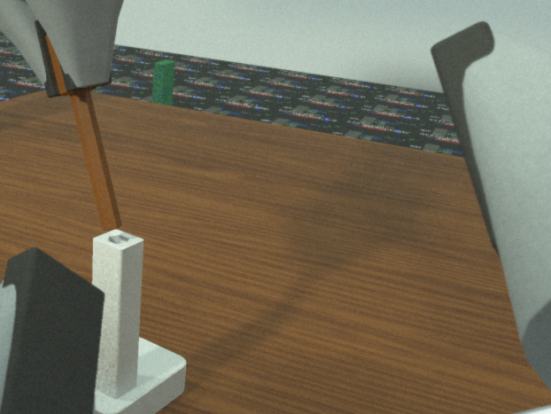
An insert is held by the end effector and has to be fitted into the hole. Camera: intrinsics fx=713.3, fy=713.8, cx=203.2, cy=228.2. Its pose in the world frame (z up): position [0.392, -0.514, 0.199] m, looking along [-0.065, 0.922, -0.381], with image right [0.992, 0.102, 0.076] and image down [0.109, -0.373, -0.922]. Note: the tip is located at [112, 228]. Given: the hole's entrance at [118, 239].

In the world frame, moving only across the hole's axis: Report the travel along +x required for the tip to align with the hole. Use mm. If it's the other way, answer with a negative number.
1.9
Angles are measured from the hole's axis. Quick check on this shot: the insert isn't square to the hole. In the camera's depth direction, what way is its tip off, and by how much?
Toward the camera, 14°
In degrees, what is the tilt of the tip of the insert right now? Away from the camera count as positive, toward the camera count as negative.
-14°
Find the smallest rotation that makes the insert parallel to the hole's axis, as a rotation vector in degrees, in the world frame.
[10, 18, 0]
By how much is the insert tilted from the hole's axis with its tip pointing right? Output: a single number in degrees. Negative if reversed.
15
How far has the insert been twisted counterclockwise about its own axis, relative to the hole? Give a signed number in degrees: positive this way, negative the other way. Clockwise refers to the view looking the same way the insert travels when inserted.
-19
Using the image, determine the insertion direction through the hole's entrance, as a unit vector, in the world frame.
[0.00, 0.00, -1.00]
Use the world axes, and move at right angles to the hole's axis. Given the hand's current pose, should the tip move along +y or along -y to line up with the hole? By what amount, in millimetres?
3.1 mm +y
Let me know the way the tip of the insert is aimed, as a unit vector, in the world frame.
[0.30, -0.18, -0.94]
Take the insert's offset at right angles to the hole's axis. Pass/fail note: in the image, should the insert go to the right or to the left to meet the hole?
To the right
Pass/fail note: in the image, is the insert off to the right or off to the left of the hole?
Off to the left
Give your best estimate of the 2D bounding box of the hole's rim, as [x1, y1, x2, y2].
[107, 235, 129, 243]
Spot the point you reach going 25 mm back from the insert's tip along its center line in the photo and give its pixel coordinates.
[97, 165]
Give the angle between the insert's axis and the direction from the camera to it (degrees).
82
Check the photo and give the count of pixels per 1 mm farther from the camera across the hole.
1.0
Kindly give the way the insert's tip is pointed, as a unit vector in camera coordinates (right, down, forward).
[0.21, 0.96, 0.17]
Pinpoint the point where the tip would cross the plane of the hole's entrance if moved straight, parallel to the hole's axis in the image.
[112, 241]
